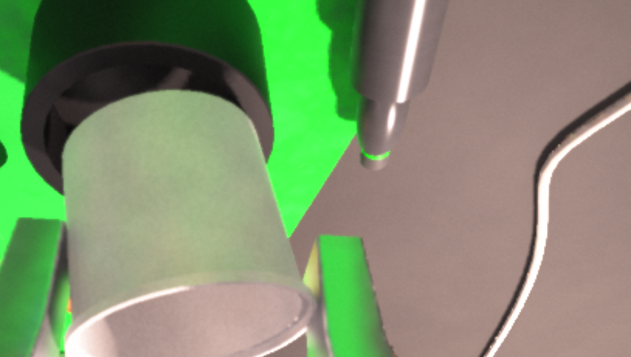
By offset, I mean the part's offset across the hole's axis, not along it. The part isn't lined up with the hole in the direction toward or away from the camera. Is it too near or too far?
Too near
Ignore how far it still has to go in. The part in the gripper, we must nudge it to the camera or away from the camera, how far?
Away from the camera, 3 mm.
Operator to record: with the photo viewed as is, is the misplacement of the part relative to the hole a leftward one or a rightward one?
Rightward
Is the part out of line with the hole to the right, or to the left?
right
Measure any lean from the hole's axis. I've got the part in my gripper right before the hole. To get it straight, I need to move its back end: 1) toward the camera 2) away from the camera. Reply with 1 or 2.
1
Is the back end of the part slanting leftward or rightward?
It slants rightward.
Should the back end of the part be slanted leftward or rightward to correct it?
It should be slanted leftward.
